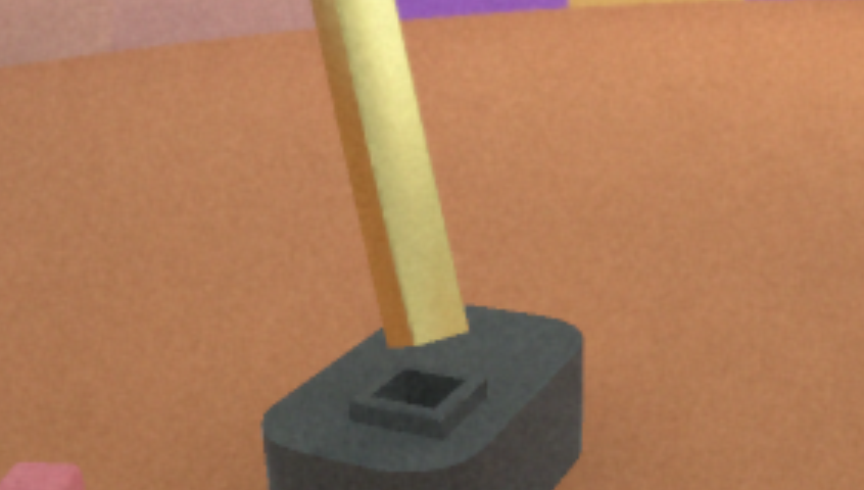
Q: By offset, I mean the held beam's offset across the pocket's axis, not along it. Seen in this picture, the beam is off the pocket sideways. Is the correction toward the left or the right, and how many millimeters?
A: Toward the left, 1.8 mm
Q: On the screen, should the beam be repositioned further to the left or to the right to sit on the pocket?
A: It should be repositioned further to the left.
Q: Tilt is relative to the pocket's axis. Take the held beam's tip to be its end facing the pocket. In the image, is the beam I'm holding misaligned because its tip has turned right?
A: Yes
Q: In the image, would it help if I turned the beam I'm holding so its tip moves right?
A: No
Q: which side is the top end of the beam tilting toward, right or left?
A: left
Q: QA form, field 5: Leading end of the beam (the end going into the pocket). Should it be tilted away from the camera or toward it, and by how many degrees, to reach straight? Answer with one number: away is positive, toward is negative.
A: 18°
